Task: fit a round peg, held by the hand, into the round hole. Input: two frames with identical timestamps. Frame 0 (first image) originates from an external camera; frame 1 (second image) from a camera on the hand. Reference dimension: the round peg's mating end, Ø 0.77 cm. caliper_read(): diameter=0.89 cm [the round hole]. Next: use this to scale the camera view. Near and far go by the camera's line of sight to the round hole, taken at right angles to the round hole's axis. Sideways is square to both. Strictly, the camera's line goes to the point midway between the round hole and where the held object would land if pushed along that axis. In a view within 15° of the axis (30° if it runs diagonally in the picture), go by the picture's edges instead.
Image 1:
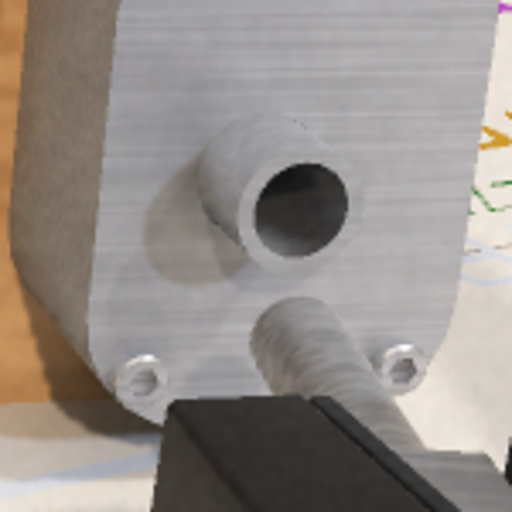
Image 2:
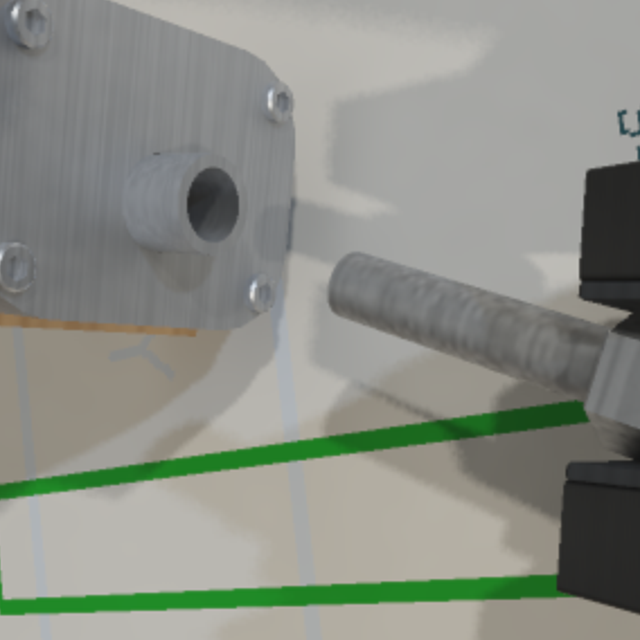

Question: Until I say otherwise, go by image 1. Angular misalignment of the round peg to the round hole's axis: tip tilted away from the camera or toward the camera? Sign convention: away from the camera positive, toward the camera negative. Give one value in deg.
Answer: +8.8
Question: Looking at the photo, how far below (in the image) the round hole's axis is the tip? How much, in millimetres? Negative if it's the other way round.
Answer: +8
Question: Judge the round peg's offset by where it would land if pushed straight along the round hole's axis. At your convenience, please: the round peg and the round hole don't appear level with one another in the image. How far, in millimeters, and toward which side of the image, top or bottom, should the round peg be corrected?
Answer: Toward the top, 8 mm
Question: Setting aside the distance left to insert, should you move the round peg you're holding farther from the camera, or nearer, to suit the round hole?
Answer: Farther
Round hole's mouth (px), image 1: (301, 210)
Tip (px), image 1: (296, 340)
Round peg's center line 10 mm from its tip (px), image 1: (327, 390)
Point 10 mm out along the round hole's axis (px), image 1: (349, 252)
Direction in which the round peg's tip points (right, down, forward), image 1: [-0.08, -0.28, 0.96]
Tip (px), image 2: (350, 284)
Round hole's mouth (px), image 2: (213, 205)
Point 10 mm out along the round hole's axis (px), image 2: (277, 207)
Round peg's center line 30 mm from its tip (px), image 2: (583, 360)
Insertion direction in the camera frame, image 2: [-0.80, -0.13, 0.59]
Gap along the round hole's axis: 18 mm
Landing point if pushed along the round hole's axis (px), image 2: (231, 274)
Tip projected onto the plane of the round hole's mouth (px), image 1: (212, 257)
